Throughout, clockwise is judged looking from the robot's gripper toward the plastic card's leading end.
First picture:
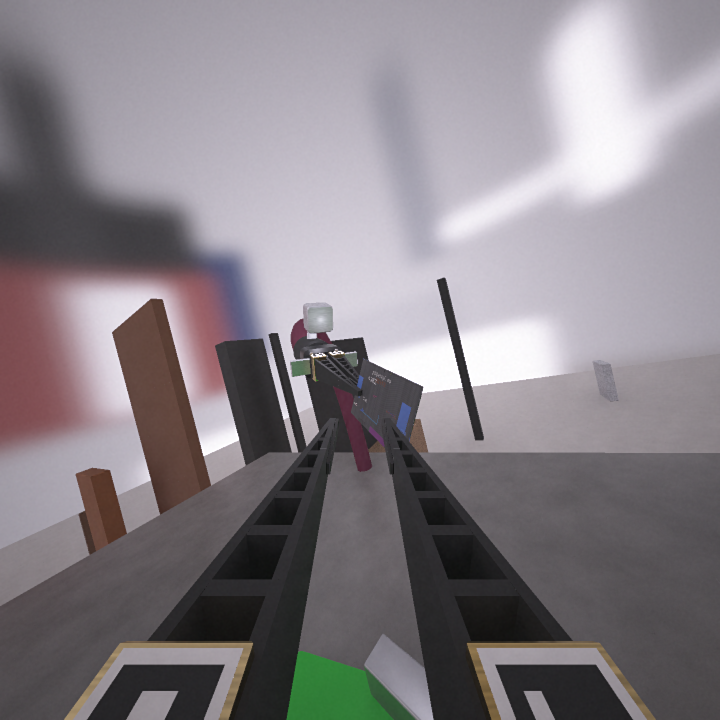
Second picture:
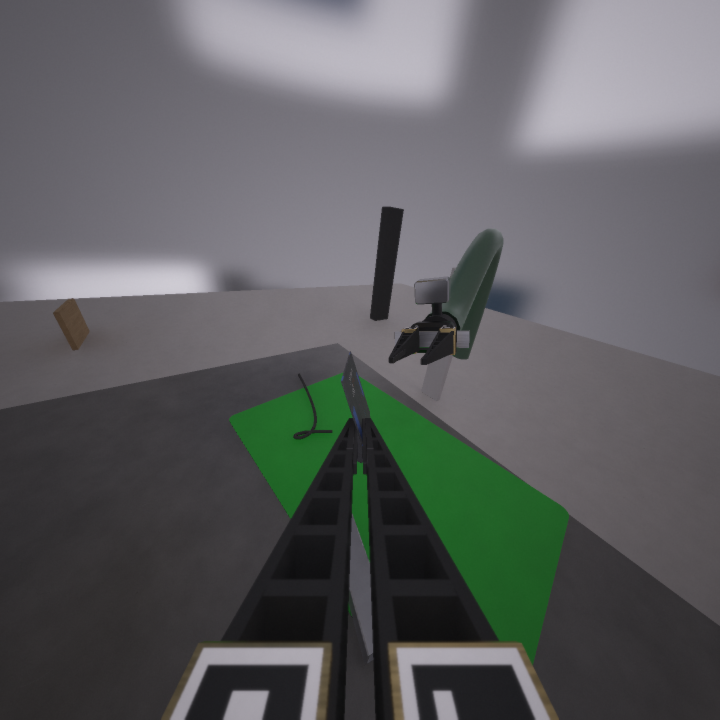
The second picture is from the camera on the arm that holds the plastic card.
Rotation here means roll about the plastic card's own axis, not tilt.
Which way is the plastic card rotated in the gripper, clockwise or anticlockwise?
anticlockwise

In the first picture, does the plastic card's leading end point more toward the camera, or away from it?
toward
